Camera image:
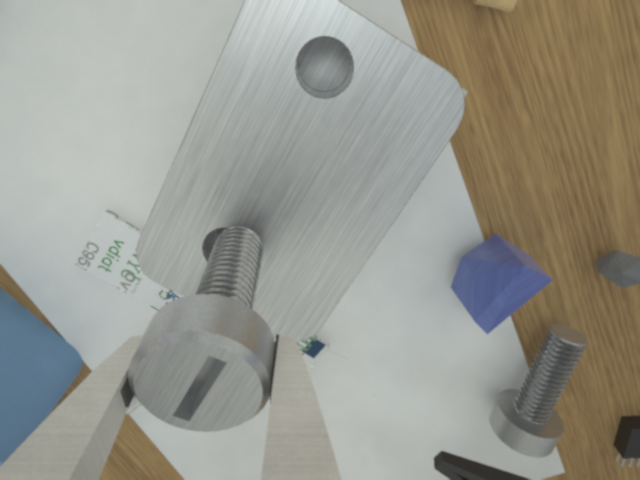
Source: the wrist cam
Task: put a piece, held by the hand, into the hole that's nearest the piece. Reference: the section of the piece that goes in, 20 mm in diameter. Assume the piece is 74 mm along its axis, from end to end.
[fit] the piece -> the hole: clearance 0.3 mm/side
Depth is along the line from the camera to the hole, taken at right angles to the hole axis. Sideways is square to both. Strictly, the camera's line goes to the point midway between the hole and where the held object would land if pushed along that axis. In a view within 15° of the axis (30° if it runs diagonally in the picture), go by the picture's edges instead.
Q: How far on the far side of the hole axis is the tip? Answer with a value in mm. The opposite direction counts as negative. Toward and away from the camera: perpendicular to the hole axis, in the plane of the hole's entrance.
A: -5
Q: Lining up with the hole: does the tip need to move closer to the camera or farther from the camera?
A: farther
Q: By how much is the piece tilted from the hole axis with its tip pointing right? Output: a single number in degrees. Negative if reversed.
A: -2.7
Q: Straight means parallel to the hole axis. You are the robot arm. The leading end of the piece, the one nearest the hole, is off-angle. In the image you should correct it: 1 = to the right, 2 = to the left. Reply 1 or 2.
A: 1
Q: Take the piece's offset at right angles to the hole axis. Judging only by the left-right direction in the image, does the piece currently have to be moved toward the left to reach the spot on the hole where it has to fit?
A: Yes
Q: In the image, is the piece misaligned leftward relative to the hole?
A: No
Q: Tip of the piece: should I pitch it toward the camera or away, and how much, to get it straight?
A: Away, 5.2°
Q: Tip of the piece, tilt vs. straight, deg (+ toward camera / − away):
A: 5.2°
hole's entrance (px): [227, 250]
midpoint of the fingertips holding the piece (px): [214, 341]
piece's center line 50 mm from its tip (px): [216, 329]
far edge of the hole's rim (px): [219, 270]
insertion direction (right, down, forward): [0.00, -0.41, 0.91]
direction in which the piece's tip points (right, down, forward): [-0.01, -0.50, 0.86]
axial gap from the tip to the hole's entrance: 2 mm
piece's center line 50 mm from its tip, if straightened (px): [213, 315]
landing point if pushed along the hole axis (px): [240, 244]
